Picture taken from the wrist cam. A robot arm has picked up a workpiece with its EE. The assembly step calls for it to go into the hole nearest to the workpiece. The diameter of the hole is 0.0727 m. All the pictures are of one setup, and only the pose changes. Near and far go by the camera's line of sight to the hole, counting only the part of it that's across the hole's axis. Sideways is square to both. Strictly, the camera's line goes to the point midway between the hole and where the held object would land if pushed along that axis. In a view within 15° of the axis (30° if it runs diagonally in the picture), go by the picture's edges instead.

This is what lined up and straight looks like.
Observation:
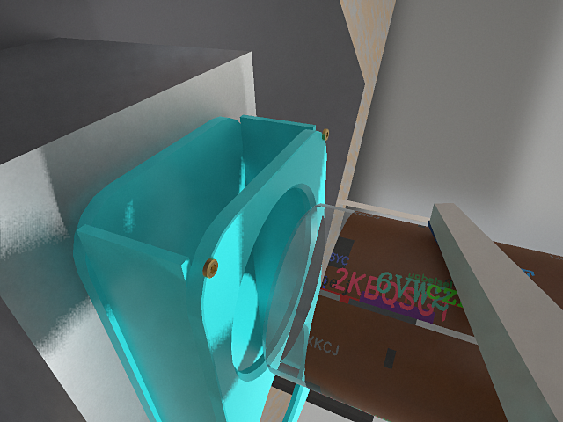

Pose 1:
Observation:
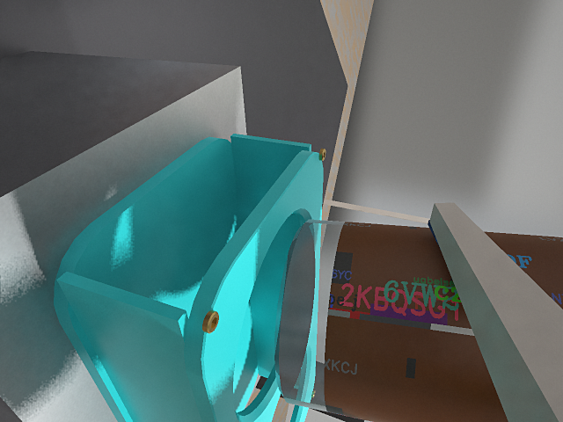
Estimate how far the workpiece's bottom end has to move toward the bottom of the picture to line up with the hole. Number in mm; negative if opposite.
3.4
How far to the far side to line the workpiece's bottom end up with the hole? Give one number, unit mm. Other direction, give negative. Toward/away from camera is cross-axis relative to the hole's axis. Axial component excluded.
-3.1
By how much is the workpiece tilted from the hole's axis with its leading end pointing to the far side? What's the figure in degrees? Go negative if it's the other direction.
-0.4

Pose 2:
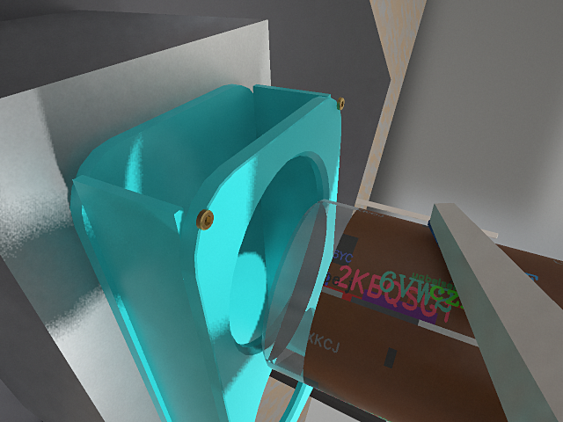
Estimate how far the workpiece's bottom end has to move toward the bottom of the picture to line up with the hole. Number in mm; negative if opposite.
-8.3
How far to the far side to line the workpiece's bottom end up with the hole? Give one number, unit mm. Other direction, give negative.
-7.0
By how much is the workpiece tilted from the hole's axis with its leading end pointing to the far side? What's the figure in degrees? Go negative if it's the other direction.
-3.8

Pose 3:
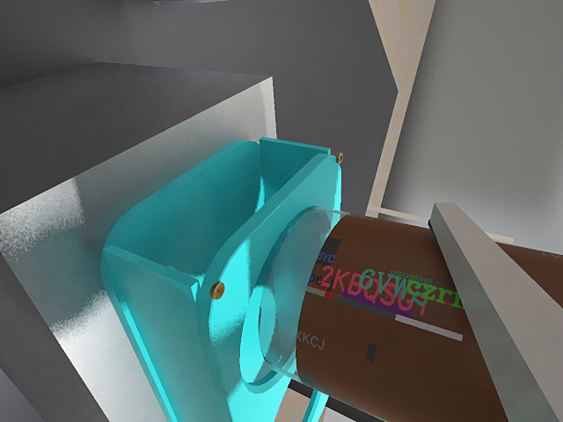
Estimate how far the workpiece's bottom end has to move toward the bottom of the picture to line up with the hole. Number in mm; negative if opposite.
5.1
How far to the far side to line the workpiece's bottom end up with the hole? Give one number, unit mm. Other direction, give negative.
3.4
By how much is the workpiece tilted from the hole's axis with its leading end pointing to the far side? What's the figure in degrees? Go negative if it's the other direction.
2.6

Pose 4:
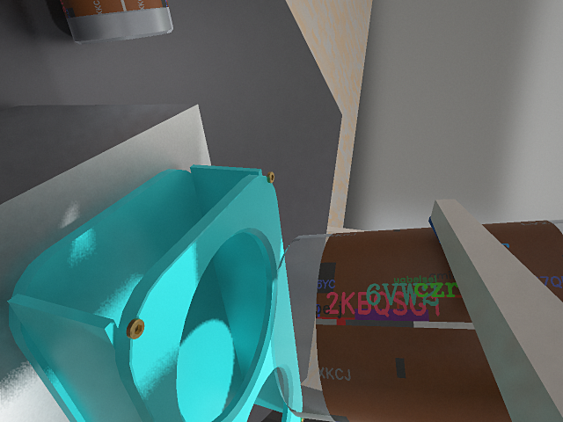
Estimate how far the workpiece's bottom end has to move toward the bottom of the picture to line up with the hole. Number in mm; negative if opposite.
7.3
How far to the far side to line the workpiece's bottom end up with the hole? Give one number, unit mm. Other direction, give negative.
-5.8

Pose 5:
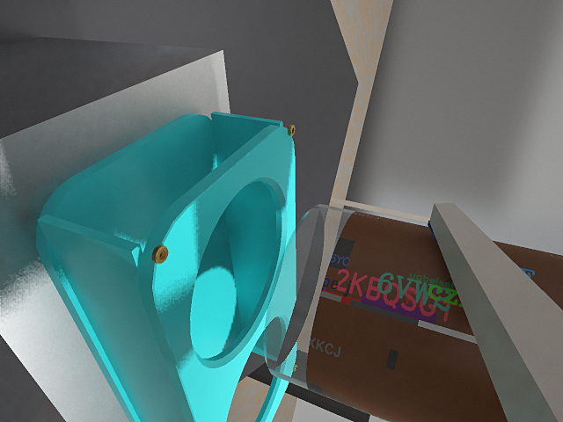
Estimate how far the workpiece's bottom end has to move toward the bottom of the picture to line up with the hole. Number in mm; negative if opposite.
0.1
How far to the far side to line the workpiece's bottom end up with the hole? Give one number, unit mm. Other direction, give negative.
0.0
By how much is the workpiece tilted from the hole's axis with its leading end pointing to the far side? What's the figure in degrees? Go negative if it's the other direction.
-0.4

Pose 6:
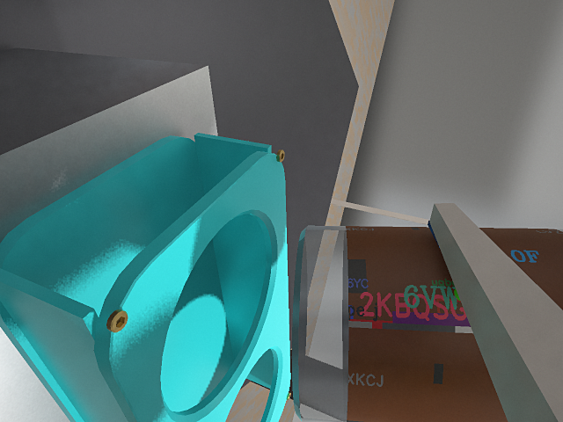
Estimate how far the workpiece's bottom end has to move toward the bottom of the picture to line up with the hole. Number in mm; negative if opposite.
6.3
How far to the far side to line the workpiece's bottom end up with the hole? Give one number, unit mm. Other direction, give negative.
-3.7
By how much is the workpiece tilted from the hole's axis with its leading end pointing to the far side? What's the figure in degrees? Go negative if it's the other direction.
-8.4

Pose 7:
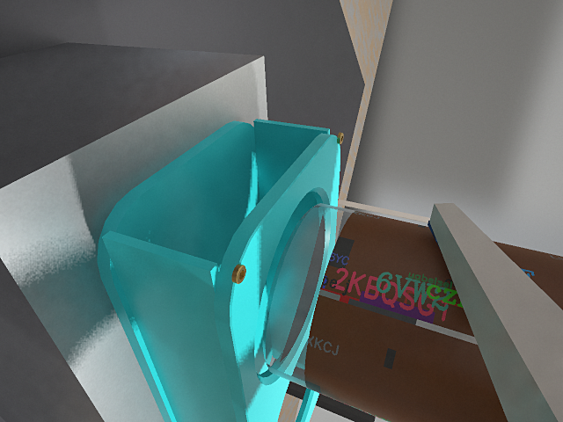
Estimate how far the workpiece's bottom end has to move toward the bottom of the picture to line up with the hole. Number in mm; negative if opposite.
-0.7
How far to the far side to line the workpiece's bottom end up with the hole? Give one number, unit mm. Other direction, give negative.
2.9
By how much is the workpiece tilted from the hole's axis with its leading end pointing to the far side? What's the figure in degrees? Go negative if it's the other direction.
0.1
